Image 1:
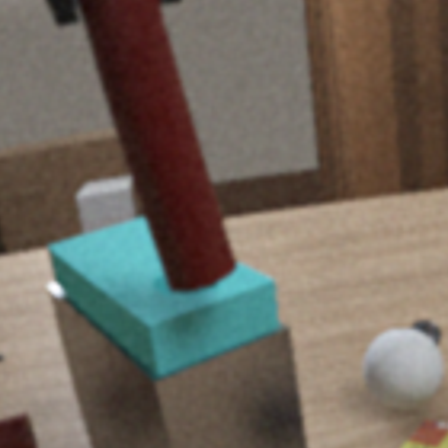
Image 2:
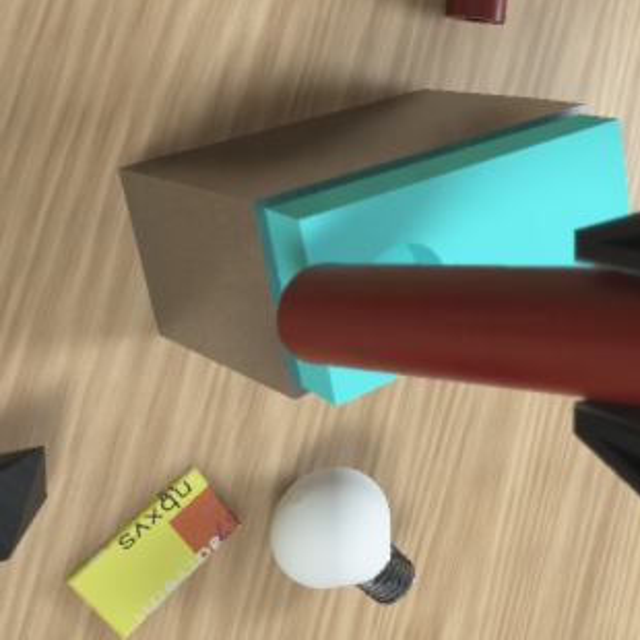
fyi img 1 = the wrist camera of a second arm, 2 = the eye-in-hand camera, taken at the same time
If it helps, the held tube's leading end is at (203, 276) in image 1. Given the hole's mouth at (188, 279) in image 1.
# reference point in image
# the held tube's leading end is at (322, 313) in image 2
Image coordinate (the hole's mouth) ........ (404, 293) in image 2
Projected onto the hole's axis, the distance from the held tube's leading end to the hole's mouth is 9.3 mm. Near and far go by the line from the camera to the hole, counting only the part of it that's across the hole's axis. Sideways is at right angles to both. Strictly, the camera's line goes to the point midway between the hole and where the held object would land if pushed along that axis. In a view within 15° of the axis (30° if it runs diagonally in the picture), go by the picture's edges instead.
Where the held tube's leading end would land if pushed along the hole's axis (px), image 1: (207, 310)

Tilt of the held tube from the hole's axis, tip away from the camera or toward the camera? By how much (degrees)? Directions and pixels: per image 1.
4.0° toward

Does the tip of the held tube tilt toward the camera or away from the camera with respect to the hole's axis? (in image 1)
Toward
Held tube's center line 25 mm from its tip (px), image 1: (171, 180)

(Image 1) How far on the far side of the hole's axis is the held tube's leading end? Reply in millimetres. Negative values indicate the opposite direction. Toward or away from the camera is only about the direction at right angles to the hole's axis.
-22.0
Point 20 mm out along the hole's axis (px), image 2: (461, 315)
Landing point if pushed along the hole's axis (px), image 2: (298, 302)
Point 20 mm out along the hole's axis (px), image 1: (179, 210)

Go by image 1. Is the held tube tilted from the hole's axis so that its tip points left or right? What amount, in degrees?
10.9° right

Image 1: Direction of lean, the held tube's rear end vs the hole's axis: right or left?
Left
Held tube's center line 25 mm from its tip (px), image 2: (411, 319)

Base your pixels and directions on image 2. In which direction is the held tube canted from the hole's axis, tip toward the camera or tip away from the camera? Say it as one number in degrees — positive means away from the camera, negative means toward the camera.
-1.1

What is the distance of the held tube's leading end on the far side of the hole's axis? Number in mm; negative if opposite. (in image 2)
-20.3

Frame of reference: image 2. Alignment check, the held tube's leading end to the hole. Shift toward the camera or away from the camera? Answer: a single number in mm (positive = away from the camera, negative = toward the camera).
+20.3
